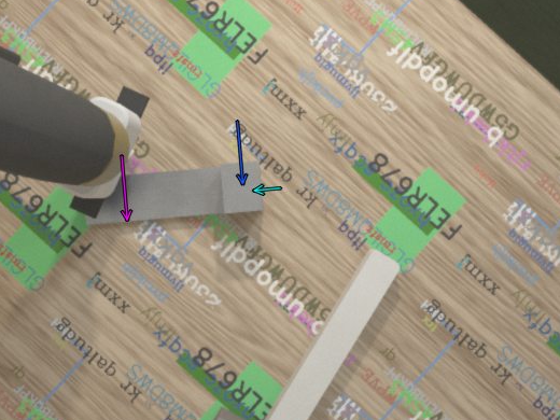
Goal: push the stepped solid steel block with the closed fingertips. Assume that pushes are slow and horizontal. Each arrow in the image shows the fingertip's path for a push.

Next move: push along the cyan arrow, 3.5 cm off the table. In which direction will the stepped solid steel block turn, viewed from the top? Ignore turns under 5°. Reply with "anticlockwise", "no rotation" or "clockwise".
no rotation
